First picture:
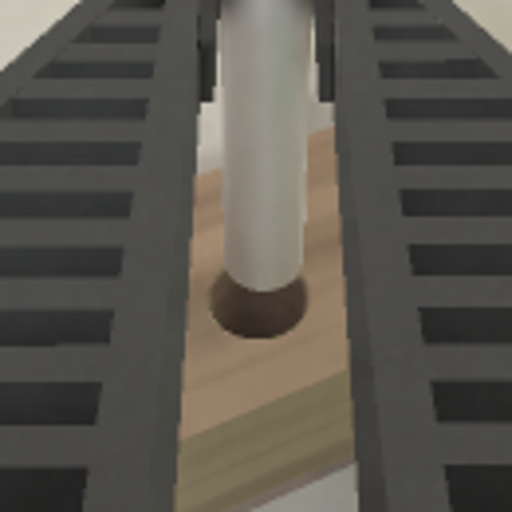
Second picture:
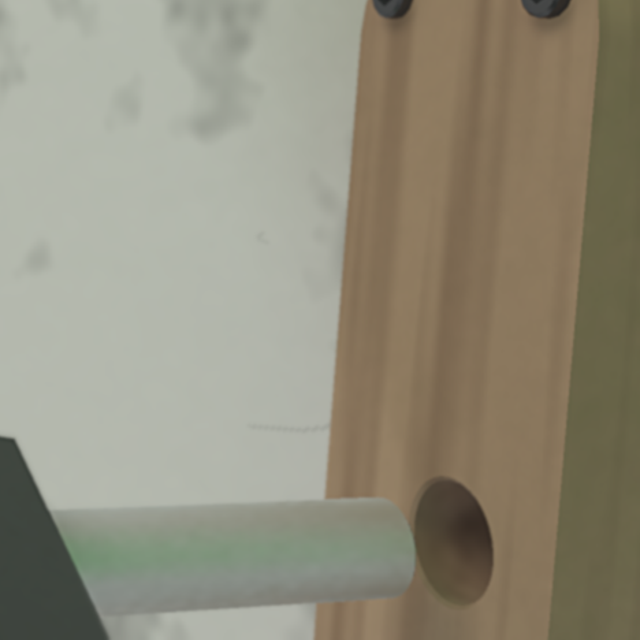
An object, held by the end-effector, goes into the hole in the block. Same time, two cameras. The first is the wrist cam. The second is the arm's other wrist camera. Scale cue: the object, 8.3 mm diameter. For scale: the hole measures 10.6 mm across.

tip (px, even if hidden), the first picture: (263, 261)
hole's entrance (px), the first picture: (258, 296)
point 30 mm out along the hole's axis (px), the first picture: (257, 105)
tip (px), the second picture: (388, 547)
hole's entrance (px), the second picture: (449, 542)
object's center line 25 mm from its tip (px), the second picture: (125, 560)
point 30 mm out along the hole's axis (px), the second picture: (141, 560)
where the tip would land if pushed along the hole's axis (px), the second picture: (456, 543)
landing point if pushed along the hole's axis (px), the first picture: (263, 302)
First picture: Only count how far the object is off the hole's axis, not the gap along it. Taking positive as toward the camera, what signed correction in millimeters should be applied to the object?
-0.7 mm
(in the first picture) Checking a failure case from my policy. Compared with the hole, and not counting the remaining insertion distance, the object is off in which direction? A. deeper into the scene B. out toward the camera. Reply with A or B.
B
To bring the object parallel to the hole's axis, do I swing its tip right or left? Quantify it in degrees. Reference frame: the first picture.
0°
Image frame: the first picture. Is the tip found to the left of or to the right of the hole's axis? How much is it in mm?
right, 0.6 mm
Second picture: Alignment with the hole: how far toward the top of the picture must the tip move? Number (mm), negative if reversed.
0.1
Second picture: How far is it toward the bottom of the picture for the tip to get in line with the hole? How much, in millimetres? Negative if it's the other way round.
-0.1
